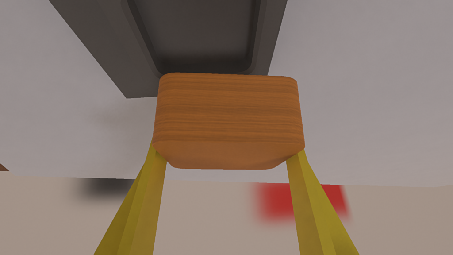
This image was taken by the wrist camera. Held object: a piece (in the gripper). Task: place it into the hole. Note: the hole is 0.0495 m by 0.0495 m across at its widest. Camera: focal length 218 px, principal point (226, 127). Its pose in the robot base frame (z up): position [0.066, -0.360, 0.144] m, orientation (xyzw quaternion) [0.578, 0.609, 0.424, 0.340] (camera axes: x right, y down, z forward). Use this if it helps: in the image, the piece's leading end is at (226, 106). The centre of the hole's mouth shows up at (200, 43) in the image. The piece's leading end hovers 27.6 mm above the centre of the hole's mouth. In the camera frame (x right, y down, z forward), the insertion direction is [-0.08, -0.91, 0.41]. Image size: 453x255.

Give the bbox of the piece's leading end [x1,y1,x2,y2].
[155, 71, 303, 126]
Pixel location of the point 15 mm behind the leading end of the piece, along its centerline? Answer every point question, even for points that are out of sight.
(226, 139)
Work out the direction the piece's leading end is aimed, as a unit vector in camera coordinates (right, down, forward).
[0.00, -0.94, 0.34]
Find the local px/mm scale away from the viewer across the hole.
1.7
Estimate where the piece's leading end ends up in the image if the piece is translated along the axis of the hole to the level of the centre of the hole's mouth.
(222, 56)
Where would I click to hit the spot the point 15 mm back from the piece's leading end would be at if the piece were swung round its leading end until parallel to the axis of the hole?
(229, 138)
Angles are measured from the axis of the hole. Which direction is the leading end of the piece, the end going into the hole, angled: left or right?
right
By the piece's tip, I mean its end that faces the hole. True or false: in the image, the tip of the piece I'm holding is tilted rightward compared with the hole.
True
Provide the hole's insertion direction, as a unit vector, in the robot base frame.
[0.00, 0.00, -1.00]
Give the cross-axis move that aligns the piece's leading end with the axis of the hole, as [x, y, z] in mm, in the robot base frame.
[-8.1, -10.1, 0.0]
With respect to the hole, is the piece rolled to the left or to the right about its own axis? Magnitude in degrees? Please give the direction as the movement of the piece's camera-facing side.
right, 3°
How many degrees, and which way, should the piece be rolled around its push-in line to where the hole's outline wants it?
3° counterclockwise.
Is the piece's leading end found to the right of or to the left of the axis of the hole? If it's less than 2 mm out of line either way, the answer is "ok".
right
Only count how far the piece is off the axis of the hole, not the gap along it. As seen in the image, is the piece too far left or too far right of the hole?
Too far right
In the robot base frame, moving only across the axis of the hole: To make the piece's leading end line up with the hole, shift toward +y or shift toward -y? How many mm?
-y, 10.1 mm
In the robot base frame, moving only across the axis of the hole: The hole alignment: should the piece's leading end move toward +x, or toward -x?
-x
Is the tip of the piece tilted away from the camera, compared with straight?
No
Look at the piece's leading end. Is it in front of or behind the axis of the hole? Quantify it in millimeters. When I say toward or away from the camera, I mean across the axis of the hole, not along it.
behind, 8.9 mm
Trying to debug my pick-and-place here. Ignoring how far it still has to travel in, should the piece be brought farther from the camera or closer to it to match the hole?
Closer
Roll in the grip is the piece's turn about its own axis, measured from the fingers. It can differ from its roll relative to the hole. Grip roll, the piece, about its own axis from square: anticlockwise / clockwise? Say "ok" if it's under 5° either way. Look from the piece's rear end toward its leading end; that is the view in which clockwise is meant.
ok
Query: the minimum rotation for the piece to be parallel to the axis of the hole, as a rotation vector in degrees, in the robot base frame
[-4, -5, 0]
